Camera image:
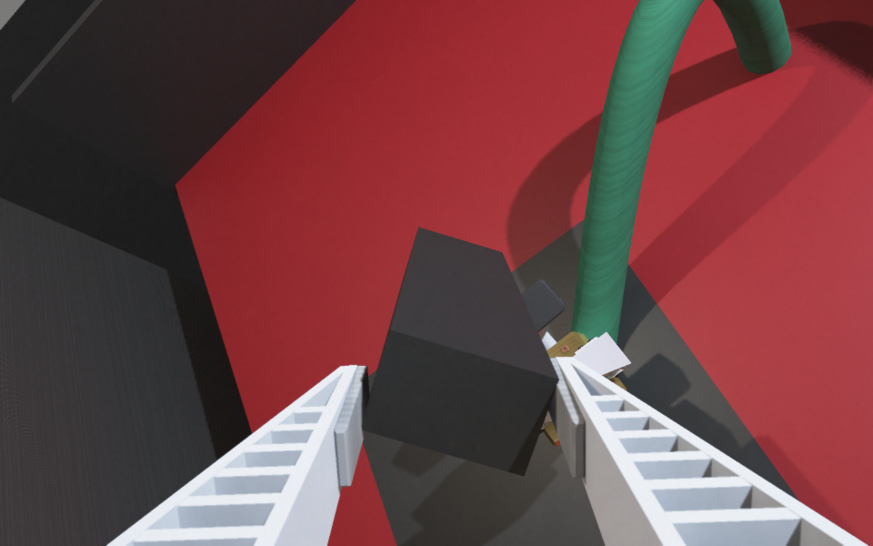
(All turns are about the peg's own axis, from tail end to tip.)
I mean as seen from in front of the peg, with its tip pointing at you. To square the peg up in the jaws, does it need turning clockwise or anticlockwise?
Clockwise

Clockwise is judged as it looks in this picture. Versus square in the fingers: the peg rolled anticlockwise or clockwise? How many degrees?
Clockwise, 20°
